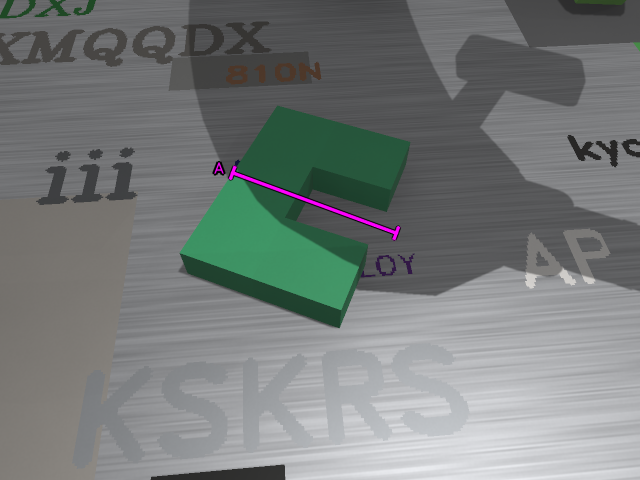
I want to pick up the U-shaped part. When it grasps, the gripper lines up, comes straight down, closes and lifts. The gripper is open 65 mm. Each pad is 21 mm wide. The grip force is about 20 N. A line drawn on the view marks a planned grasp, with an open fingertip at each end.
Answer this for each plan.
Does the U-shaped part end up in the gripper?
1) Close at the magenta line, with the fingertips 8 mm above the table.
Yes.
